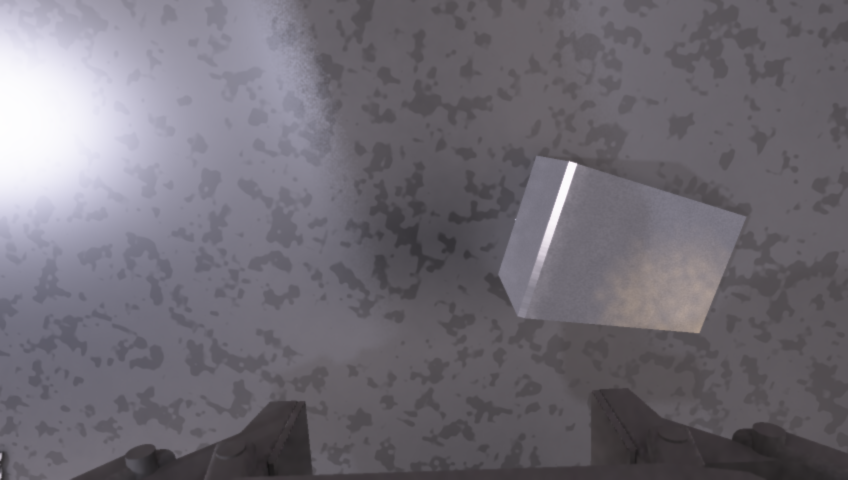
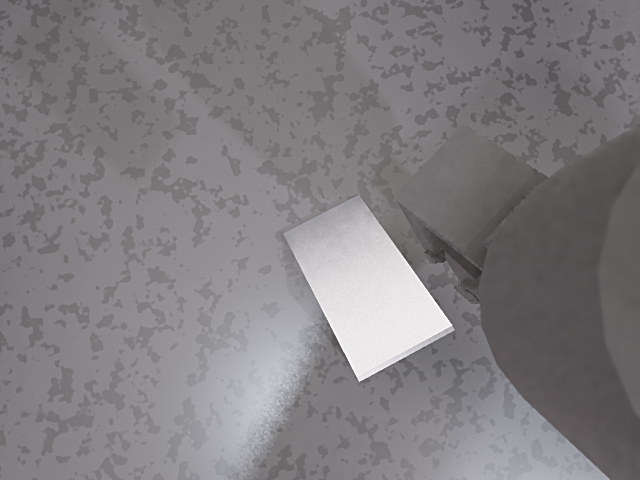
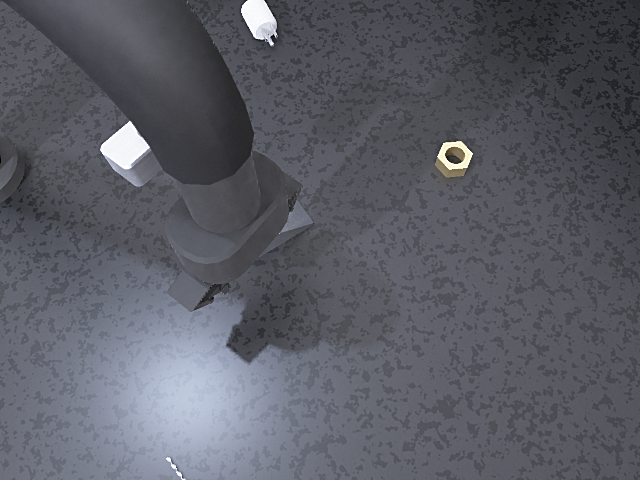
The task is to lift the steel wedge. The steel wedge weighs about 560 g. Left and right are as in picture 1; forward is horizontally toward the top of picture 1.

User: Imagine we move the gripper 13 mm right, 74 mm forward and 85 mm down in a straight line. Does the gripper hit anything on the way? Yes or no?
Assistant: Yes
